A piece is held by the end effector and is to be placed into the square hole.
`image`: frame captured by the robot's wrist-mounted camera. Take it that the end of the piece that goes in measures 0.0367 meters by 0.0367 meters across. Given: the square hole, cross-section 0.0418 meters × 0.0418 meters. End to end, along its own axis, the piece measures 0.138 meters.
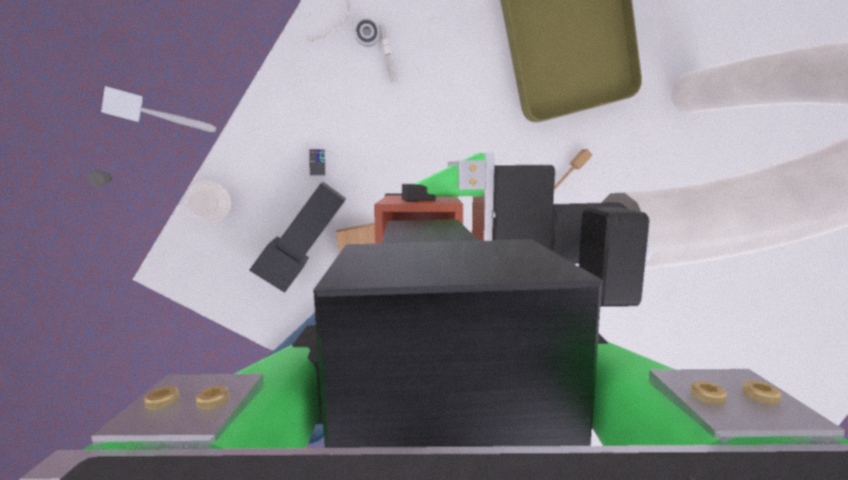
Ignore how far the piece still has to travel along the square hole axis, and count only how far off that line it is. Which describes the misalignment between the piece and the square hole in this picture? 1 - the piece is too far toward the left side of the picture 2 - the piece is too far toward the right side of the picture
2
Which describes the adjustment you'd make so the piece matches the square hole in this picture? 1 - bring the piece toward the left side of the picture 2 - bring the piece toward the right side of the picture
1
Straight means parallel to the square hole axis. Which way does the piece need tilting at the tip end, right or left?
Right
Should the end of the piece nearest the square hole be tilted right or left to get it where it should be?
right
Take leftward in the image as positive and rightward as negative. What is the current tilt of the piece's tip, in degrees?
4°
